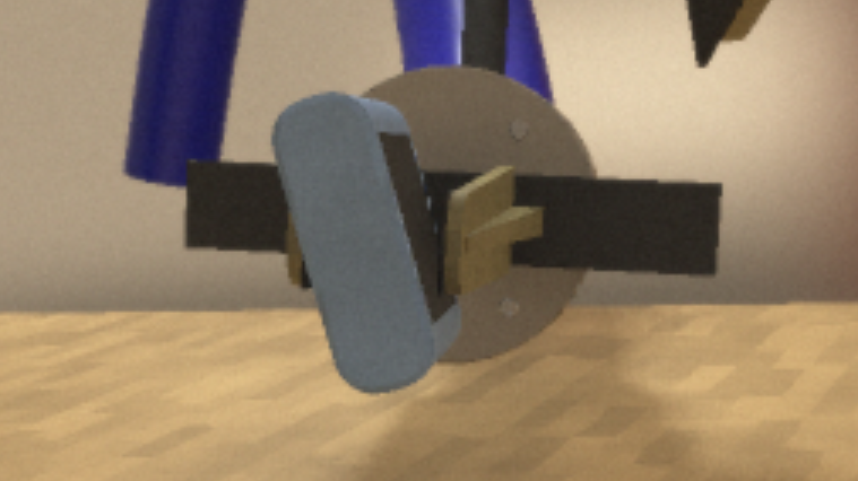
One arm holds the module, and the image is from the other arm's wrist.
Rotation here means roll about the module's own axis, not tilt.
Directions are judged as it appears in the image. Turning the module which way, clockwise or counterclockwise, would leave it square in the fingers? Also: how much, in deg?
Clockwise, 19°

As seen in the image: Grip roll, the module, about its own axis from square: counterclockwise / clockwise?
Counterclockwise

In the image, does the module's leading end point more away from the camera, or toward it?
Toward
